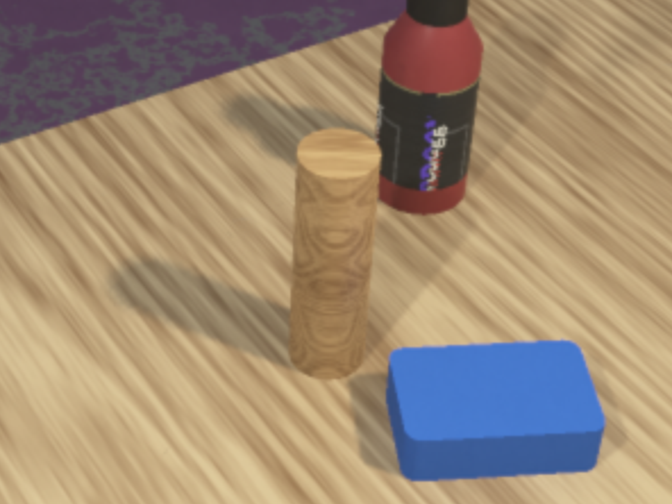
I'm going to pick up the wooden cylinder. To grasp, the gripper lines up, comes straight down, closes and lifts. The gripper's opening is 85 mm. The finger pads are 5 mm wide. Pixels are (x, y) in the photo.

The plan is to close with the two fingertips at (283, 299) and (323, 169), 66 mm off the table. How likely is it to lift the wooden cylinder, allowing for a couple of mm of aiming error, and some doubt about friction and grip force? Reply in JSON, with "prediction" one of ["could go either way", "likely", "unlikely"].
{"prediction": "could go either way"}
